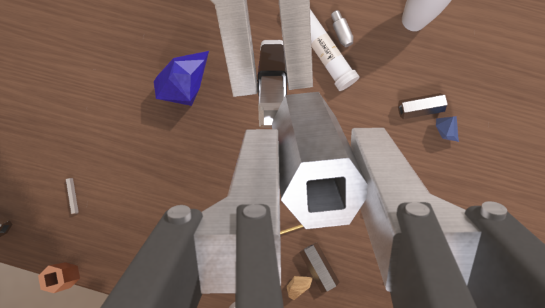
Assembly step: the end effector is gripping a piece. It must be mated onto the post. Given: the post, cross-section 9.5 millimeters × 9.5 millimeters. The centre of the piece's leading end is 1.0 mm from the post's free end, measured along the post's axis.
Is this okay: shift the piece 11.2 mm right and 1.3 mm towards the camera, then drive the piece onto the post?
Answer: No. That move goes the wrong way. Swing the piece's rear end 3 deg left, pivoting on its leading end. Twist it 4 deg clockwise, as seen from its rear end. Move the piece 11.2 mm left and 1.3 mm towards the camera. Then guide it straight on.

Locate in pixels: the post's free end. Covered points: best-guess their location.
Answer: (271,117)

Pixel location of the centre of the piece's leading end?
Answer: (303,119)

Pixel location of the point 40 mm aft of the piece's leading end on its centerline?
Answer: (320,176)

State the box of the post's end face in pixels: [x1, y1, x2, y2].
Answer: [260, 107, 282, 127]

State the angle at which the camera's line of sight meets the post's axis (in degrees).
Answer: 22 deg

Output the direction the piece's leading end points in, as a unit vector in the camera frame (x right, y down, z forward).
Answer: [-0.05, -0.46, 0.89]

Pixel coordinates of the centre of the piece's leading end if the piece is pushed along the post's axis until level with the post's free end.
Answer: (303,118)
